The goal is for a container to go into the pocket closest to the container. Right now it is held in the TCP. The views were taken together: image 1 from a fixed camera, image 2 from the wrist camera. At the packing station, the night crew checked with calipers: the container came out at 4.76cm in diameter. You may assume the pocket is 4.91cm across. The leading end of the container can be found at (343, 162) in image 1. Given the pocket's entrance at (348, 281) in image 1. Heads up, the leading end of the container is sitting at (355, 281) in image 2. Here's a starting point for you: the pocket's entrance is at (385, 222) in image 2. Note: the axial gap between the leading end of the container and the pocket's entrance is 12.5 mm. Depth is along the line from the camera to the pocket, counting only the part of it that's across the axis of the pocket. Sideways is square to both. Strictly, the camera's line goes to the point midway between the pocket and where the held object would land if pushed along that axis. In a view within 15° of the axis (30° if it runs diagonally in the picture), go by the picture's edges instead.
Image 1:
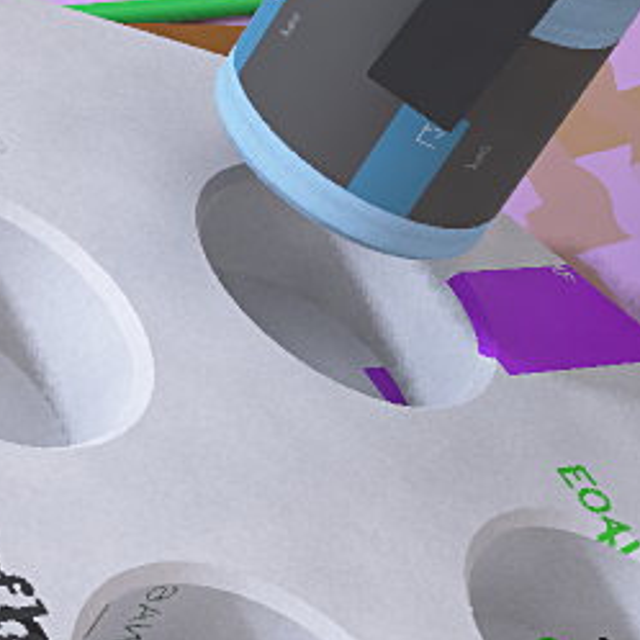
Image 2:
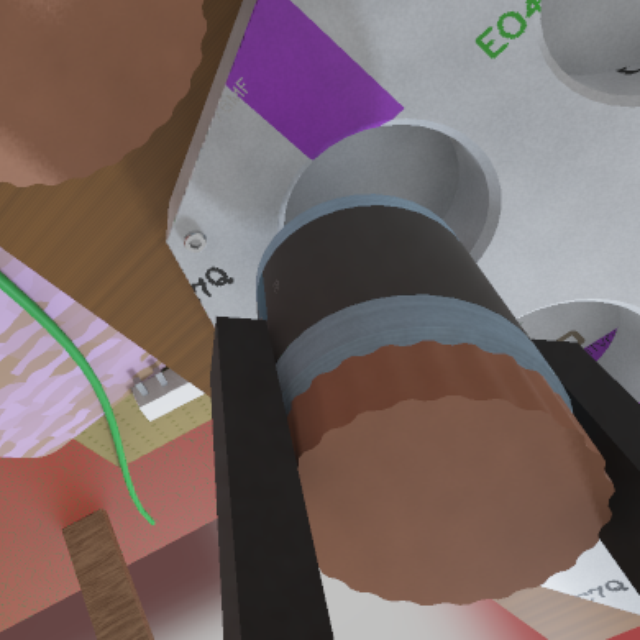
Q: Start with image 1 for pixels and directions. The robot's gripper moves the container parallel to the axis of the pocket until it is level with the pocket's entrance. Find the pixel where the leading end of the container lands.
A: (303, 221)

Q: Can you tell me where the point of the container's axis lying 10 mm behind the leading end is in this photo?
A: (376, 113)

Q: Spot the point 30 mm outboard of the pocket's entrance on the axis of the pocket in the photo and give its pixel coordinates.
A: (447, 138)

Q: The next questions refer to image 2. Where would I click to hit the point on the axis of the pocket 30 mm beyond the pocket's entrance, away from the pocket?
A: (425, 285)

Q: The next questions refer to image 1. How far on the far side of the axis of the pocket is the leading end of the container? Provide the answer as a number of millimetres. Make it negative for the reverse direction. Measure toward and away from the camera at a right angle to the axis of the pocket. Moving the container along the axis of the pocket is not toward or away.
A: 7.3

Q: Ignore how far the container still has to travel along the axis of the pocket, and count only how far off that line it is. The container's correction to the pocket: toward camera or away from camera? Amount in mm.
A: Toward camera, 7.3 mm.

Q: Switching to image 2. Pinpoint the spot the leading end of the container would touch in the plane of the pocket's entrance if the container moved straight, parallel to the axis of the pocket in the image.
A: (344, 255)

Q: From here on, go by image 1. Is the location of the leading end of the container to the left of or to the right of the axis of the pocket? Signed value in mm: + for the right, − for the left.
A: -10.9

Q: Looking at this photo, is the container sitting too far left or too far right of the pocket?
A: It's sitting too far left.

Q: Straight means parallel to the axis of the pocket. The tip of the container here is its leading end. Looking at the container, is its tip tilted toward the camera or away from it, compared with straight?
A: toward

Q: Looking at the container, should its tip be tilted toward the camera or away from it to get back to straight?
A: away

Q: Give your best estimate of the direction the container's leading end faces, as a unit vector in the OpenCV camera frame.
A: [-0.49, 0.76, 0.42]

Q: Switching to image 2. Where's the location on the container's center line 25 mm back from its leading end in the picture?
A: (378, 344)

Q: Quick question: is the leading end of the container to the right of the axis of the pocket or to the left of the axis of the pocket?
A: Left

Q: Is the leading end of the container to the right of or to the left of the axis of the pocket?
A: Left
